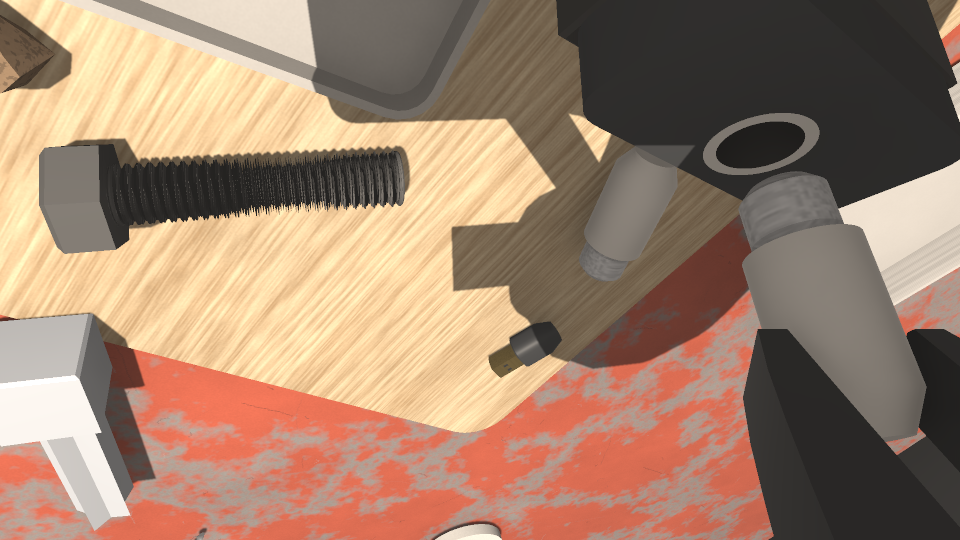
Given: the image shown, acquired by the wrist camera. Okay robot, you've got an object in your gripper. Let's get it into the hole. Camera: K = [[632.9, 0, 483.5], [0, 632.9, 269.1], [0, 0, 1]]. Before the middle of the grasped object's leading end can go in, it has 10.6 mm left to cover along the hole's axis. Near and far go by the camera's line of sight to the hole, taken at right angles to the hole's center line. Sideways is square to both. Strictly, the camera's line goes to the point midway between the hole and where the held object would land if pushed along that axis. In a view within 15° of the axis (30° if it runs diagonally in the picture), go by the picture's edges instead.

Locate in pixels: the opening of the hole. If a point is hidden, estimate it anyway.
(759, 146)

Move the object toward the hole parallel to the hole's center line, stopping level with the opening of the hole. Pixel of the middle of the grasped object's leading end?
(768, 142)

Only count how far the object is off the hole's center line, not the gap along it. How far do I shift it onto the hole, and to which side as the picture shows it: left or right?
1.9 mm to the left

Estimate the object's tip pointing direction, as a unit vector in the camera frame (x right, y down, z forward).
[-0.12, -0.91, 0.39]

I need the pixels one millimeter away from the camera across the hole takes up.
2.5

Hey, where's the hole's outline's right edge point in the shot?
(805, 134)

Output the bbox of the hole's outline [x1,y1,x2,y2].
[715, 121, 804, 168]

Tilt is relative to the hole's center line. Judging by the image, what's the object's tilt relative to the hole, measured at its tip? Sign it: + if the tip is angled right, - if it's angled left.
-6°

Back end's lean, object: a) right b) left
a

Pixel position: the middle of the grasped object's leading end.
(778, 187)

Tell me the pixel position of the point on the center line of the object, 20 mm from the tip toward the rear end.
(811, 280)
